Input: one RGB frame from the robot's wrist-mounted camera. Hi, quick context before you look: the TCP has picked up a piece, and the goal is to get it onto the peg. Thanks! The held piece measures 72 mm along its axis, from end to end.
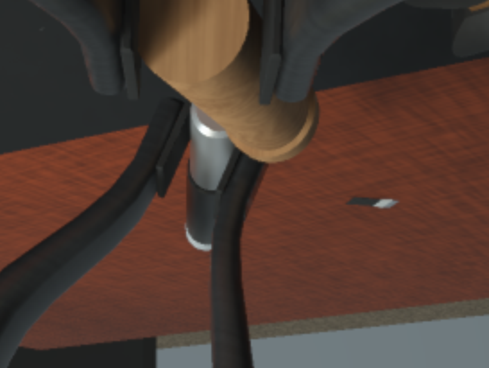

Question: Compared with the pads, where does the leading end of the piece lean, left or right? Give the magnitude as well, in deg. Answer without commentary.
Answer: right, 15°
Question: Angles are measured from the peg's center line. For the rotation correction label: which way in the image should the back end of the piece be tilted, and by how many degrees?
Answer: Right, 13°
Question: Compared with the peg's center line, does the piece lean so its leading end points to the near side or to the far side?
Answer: far side
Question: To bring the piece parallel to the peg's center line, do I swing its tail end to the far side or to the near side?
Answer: far side
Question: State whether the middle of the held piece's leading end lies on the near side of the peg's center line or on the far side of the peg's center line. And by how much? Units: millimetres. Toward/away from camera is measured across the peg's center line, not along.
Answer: near side, 0.4 mm
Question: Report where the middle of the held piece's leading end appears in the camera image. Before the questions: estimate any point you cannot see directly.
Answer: [274, 115]
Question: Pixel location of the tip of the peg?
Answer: [219, 108]
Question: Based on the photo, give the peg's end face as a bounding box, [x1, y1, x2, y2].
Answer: [196, 85, 242, 131]
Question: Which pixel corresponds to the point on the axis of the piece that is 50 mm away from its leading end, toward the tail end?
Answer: [223, 58]
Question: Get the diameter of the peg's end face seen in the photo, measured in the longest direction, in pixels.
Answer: 46 px
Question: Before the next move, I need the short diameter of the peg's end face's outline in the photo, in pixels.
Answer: 46 px
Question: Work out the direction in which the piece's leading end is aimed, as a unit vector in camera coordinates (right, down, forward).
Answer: [0.27, -0.10, 0.96]
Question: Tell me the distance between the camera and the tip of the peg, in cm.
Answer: 21.4 cm
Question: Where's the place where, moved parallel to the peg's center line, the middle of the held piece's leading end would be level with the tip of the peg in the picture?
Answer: [272, 120]
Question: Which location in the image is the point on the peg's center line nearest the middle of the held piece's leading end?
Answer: [219, 103]
